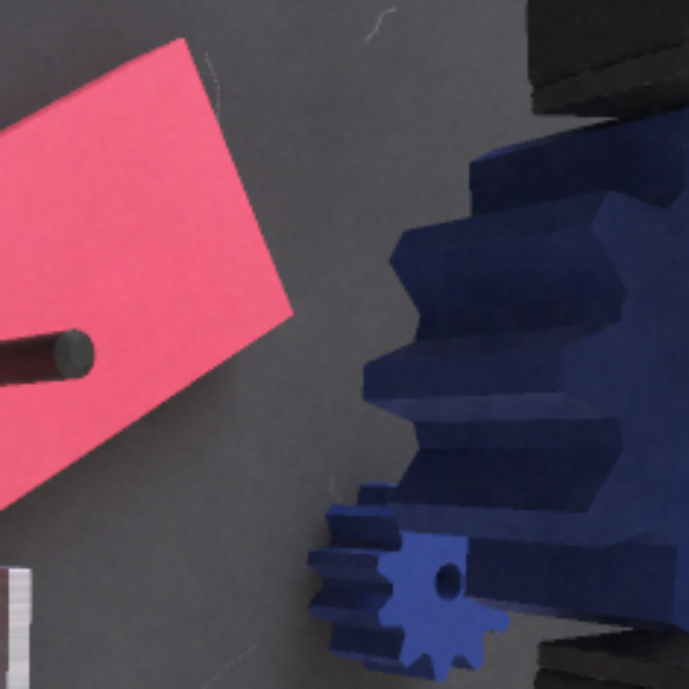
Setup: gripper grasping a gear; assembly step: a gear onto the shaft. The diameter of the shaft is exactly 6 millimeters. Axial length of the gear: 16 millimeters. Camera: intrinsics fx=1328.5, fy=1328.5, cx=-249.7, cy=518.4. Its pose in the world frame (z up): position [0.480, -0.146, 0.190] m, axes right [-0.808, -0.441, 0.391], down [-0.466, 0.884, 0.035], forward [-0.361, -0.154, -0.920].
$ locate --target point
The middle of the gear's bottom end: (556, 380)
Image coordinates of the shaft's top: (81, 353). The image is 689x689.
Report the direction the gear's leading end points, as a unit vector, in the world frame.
[-0.07, -0.06, -1.00]
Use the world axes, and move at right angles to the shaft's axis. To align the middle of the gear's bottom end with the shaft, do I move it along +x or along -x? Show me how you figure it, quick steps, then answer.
Move toward the bottom of the picture ≈ -6.7 mm, along [-0.57, 0.82, 0.00]
Move to the far side ≈ 2.5 mm, along [-0.82, -0.57, 0.00]
x: -6.7 × -0.57 + 2.5 × -0.82 = 1.8 mm
Answer: +x
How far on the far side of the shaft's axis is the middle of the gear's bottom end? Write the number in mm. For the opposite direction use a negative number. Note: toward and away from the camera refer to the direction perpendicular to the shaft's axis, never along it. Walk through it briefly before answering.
Leading end at (556, 380), shaft at (81, 353)
Gap along the axis ≈ 60.8 mm
Pushed straight on, it lands at (68, 411)
Its miss has a component of 17.3 px to the near side
Scale that way ≈ 6.97 px/mm
Offset = 17.3 / 6.97 = 2.5 mm
Answer: -2.5
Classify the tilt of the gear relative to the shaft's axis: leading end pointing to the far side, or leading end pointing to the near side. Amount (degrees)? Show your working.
If it were straight, the gear would be seen about 54° from end-on
It's seen about 49° from end-on
Its rear end leans 54 - 49 = 5° to the near side, so its leading end points to the far side
Answer: far side, 5°
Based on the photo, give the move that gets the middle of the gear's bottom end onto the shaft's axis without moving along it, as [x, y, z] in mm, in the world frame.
[1.8, -7.0, 0.0]
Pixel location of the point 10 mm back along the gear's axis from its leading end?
(684, 373)
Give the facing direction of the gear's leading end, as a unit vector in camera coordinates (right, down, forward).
[-0.31, -0.05, 0.95]
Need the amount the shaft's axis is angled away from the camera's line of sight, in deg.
37°
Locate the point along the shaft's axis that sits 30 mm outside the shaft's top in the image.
(271, 328)
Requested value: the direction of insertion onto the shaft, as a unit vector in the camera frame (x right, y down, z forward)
[-0.39, -0.03, 0.92]
